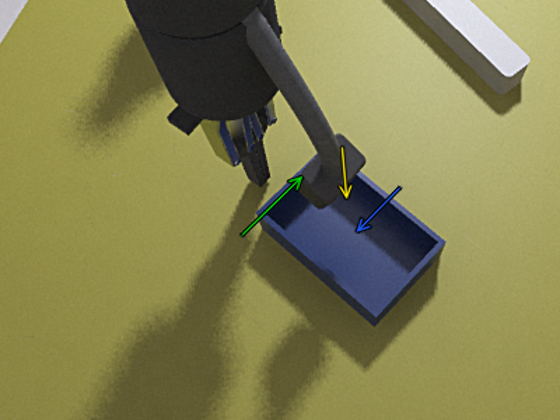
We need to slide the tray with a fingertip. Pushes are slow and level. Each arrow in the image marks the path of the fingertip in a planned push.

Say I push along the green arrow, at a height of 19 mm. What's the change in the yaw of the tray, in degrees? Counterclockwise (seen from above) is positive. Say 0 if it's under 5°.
-31
